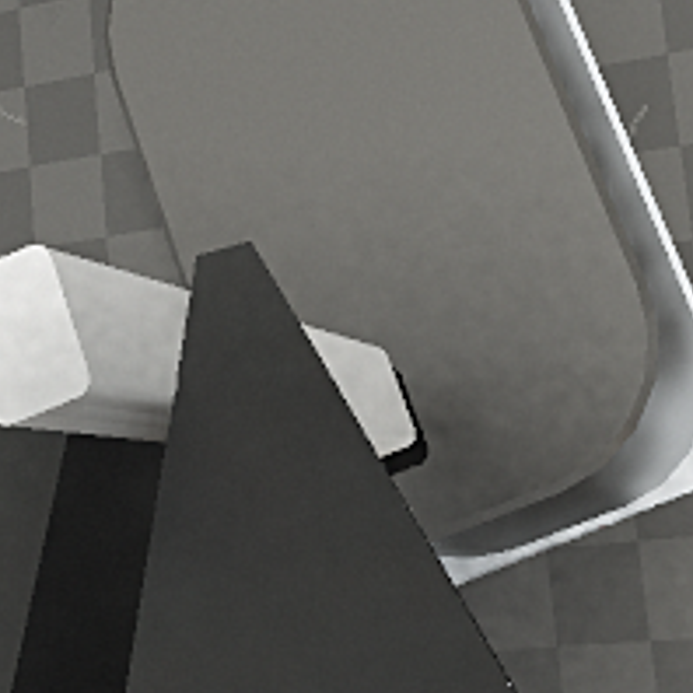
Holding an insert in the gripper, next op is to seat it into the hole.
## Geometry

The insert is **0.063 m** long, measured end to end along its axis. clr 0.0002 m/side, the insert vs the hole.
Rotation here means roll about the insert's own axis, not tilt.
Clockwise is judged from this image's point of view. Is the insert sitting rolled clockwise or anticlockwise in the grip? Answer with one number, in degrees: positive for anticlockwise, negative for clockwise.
8

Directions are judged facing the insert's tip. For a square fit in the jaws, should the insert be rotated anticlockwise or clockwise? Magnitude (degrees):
Anticlockwise, 8°

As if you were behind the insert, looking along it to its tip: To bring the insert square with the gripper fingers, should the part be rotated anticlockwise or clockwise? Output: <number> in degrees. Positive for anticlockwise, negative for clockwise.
-8
